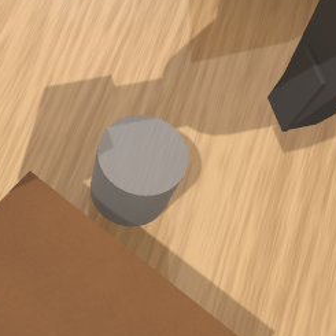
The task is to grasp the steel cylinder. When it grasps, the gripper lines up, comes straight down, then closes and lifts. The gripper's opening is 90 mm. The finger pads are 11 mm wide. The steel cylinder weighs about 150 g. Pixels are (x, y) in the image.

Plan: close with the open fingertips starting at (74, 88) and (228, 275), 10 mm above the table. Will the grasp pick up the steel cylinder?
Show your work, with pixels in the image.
Way in: clear.
The fingers overlap it by 19 mm from their tips.
Width at the pads: 29 mm
Once gripped, the pads press on it head-on.
Weight: about 150 g
Center of mass: (135, 173), 5 mm horizontally from the middle of where it's gripped
The pads can hold that.
Answer: Yes.
